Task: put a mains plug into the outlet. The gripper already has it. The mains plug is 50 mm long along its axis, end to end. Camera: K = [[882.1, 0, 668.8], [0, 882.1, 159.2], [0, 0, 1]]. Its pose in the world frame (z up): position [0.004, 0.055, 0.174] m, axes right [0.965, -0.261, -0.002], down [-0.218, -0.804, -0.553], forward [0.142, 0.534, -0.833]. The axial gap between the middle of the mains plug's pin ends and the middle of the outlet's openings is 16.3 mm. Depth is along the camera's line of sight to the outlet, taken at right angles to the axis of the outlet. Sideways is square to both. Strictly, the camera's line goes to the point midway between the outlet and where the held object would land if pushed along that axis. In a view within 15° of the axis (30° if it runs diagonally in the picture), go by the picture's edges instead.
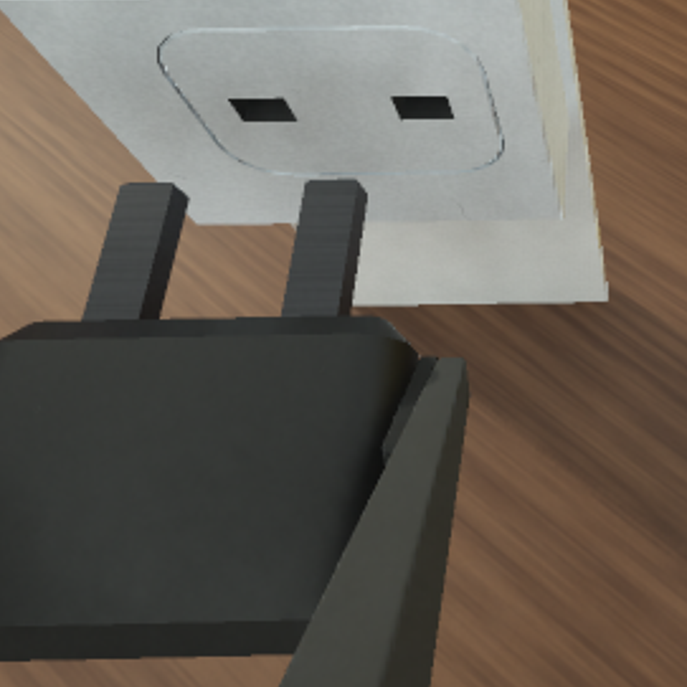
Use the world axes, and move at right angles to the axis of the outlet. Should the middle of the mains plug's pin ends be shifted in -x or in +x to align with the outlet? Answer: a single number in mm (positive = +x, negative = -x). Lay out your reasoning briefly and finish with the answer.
Move right ≈ 8.8 mm, along [0.87, -0.22, -0.45]
Move away from the camera ≈ 2.6 mm, along [-0.43, 0.11, -0.89]
x: 8.8 × 0.87 + 2.6 × -0.43 = 6.5 mm
Answer: 6.5
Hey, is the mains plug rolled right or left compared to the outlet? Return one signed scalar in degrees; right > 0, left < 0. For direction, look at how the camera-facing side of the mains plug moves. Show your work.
Across its leading end, its midline runs from (130, 188) to (363, 184)
Matched to the outlet, that would run from (130, 188) to (363, 184)
So it's rolled about 0°
Answer: 0
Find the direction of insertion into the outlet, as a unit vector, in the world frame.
[0.24, 0.97, 0.00]
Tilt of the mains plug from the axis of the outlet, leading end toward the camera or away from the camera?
Toward
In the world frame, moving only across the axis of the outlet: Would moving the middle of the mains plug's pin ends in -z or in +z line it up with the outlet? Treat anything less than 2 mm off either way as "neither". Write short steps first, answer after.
Move right ≈ 8.8 mm, along [0.87, -0.22, -0.45]
Move away from the camera ≈ 2.6 mm, along [-0.43, 0.11, -0.89]
z: 8.8 × -0.45 + 2.6 × -0.89 = -6.3 mm
Answer: -z
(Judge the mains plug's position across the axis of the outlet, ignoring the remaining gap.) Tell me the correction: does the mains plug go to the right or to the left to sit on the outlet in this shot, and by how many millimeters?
To the right, 8.8 millimeters
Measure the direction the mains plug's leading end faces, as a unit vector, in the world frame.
[0.24, 0.96, 0.12]
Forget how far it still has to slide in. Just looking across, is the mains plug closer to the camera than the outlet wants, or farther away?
closer
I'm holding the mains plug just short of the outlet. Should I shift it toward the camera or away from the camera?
I should shift it away from the camera.
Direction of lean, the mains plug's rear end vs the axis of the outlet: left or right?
Right
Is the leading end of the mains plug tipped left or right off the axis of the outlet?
Left
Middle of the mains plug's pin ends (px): (247, 186)
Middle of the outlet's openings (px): (343, 109)
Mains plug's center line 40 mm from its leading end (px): (169, 544)
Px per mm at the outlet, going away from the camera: 4.1
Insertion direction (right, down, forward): [-0.02, -0.83, 0.55]
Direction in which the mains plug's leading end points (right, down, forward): [-0.02, -0.89, 0.45]
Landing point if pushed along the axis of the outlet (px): (277, 81)
